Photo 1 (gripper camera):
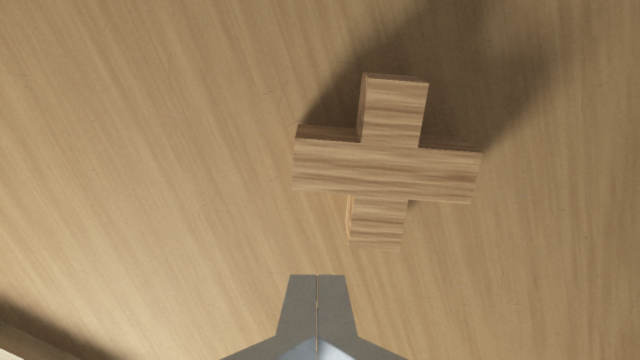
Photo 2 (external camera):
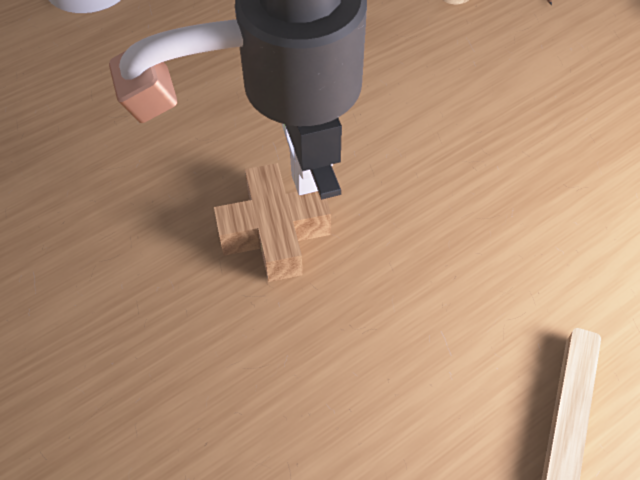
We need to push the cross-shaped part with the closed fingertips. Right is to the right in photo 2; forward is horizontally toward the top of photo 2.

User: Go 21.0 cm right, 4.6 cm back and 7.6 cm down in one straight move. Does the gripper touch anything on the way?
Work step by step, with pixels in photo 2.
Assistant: Path of the gripper's tip: [306, 182] to [590, 294]
Height above the table: 10.1 cm to 2.5 cm
Nothing is in the way.
Answer: No
